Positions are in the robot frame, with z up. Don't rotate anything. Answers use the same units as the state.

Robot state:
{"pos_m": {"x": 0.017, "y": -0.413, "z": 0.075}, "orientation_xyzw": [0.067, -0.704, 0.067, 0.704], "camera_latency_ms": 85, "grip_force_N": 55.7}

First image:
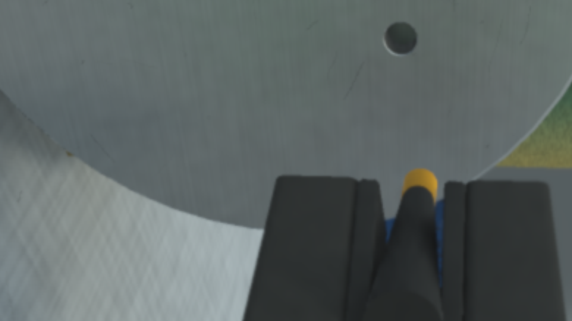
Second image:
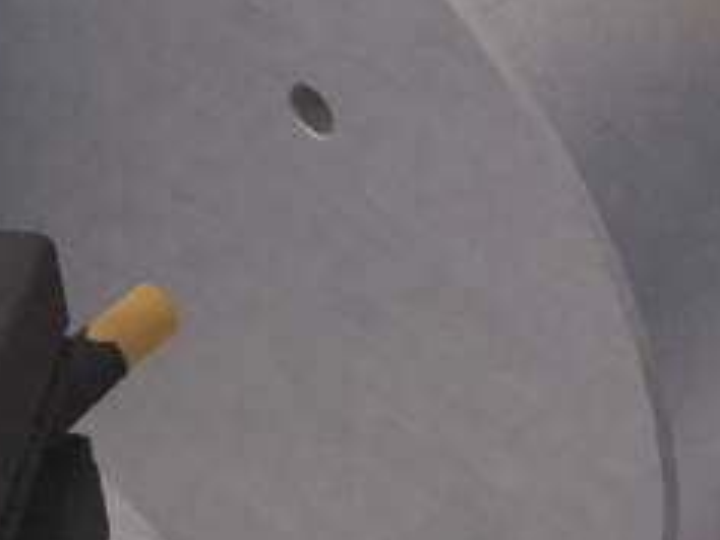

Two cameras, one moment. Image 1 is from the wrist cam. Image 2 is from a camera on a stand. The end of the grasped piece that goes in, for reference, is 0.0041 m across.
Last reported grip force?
55.7 N
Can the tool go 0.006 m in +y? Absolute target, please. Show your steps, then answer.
Now at {"x": 0.017, "y": -0.413, "z": 0.075}
Move by {"x": 0.000, "y": 0.006, "z": 0.000}
x: 0.017 + 0.000 = 0.017
y: -0.413 + 0.006 = -0.407
z: 0.075 + 0.000 = 0.075
Answer: {"x": 0.017, "y": -0.407, "z": 0.075}
